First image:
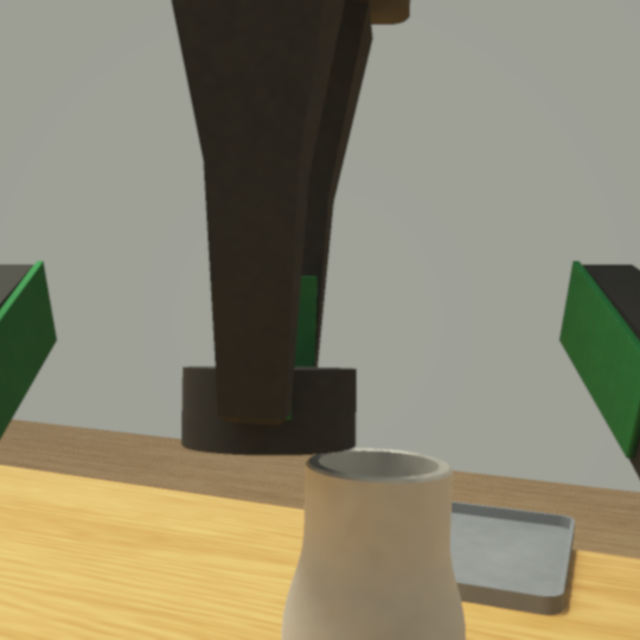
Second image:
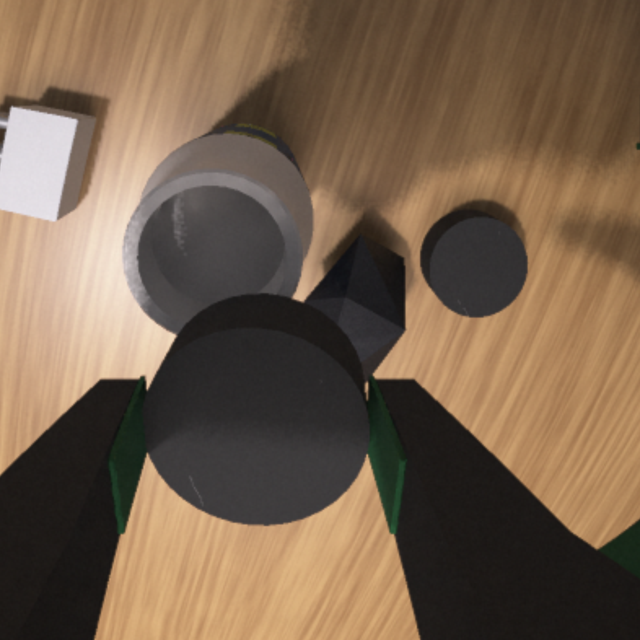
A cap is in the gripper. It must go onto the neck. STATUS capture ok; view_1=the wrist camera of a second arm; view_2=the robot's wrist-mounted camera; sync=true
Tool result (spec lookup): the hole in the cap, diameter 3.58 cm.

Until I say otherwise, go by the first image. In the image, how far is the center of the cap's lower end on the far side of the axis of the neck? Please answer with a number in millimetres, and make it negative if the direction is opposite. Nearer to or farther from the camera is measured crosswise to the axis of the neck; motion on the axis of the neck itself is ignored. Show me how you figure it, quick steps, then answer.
The first image: leading end at (269, 444), neck at (378, 462)
The second image: leading end at (263, 389), neck at (211, 259)
Let g be the gap along the axis, d the offset away from the first image's camera, and s the offset to the right in the first image
s ≈ -25.0 mm
In the first image it looks 2.7 mm out along the axis: 0.98 g + 0.21 d + 0.01 s = 2.7
In the second image it looks 17.8 mm across the axis (right is positive): -0.9 d - 0.44 s = 17.8
Solving: g = 4.6 mm, d = -7.6 mm
=> -7.6
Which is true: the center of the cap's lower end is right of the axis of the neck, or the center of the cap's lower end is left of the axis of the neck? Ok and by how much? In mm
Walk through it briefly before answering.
Leading end at (269, 444), neck at (378, 462)
Gap along the axis ≈ 4.7 mm
Pushed straight on, it lands at (268, 465)
Its miss has a component of 109.9 px left
Scale that way ≈ 4.39 px/mm
Offset = 109.9 / 4.39 = 25.0 mm
=> Left, 25.0 mm
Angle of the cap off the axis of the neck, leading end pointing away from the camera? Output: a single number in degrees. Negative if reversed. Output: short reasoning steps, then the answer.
Leading end at (269, 444)
10 mm back along its center line: (269, 399)
If it were straight, that would be at (270, 400)
The difference has a component of 0.5 px away from the camera
At about 0.69 px/mm, that's 0.5 / 0.69 = 0.7 mm
Its back end leans asin(0.7 / 10) = 4° that way, so its leading end points towards the camera
=> -4
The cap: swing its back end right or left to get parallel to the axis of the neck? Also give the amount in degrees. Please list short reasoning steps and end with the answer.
Leading end at (269, 444)
10 mm back along its center line: (269, 399)
If it were straight, that would be at (270, 400)
The difference has a component of 1.0 px left
At about 4.47 px/mm, that's 1.0 / 4.47 = 0.2 mm
Its back end leans asin(0.2 / 10) = 1° that way, so its leading end points right
=> Right, 1°
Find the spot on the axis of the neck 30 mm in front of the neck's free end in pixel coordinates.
(383, 333)
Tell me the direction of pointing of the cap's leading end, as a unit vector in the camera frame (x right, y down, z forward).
[-0.01, 1.00, -0.04]
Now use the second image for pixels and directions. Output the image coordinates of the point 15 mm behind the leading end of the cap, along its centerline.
(255, 429)
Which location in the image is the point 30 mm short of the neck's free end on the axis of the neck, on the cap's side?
(192, 310)
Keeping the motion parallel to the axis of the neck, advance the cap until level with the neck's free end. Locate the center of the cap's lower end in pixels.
(263, 379)
